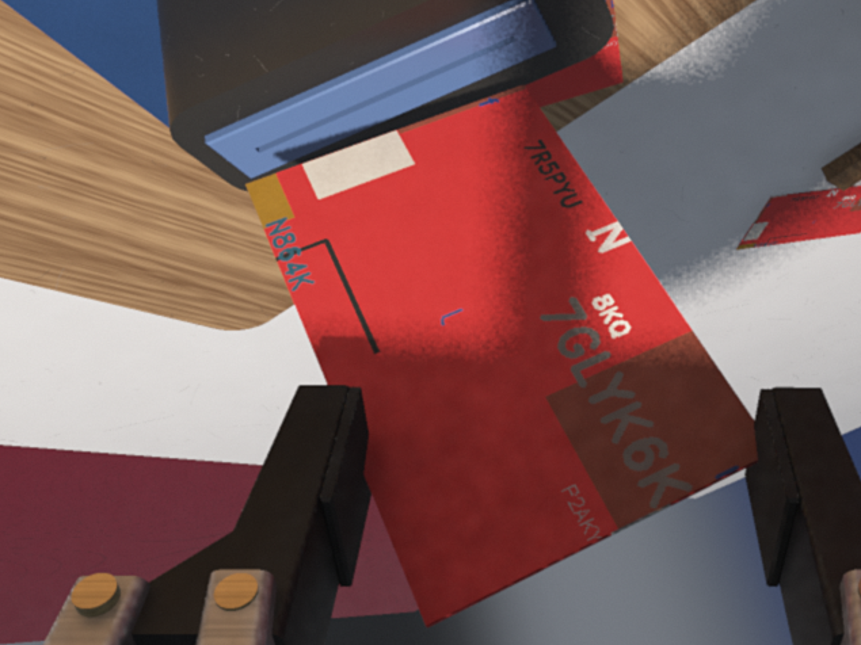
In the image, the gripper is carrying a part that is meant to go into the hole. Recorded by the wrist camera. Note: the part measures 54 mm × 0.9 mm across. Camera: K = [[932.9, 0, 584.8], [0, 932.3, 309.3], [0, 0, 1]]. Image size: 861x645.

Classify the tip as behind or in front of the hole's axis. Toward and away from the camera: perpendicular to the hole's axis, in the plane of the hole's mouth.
In front

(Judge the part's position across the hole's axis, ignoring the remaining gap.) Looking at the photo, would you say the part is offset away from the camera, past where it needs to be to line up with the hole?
No

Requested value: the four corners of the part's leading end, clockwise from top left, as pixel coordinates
[252, 180], [516, 86], [517, 89], [254, 184]

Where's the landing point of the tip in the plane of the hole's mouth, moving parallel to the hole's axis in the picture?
[380, 90]

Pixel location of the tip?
[390, 133]

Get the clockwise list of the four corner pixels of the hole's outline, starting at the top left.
[257, 147], [509, 37], [512, 42], [262, 151]

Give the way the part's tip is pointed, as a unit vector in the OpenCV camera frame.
[-0.46, -0.74, 0.50]

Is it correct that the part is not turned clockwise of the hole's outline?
No

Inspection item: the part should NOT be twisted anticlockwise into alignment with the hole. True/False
False

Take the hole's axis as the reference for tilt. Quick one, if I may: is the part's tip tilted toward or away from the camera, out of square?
Away

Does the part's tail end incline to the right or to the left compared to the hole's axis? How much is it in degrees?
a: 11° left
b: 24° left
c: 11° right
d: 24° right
c

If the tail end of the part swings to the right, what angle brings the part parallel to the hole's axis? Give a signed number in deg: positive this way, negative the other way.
-11

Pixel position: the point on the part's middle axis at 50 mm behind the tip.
[502, 338]

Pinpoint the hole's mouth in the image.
[382, 96]
